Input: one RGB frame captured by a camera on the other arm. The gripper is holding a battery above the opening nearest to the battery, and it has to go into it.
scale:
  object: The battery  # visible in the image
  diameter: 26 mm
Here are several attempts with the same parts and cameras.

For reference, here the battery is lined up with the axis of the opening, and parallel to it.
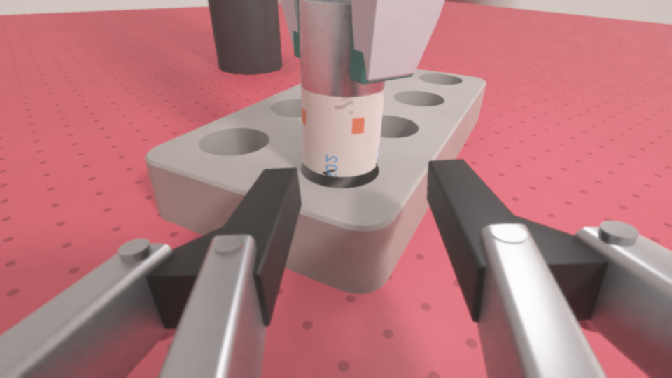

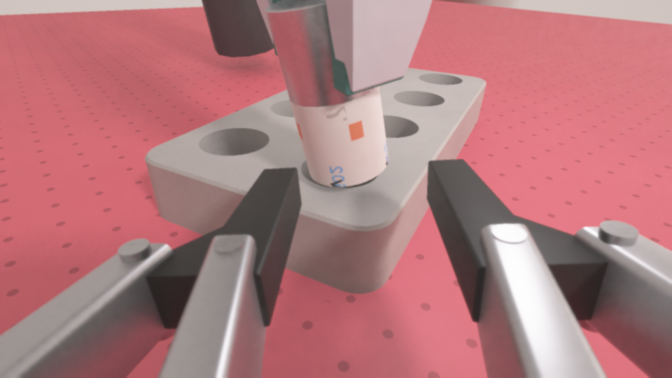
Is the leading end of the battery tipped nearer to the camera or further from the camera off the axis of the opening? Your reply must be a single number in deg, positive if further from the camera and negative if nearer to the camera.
4.0
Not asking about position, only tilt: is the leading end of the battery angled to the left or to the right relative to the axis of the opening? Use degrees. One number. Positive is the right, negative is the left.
12.0
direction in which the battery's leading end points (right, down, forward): [0.19, 0.81, 0.55]
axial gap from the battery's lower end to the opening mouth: 0.0056 m

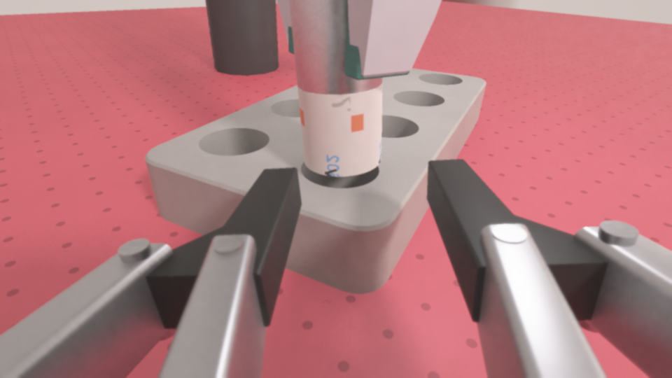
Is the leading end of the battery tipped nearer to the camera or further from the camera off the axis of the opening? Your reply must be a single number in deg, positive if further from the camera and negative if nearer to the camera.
-0.8
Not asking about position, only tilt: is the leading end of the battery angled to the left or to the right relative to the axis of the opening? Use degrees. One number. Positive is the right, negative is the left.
3.8
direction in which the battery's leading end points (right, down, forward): [0.04, 0.87, 0.50]
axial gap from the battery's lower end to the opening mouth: 0.0046 m
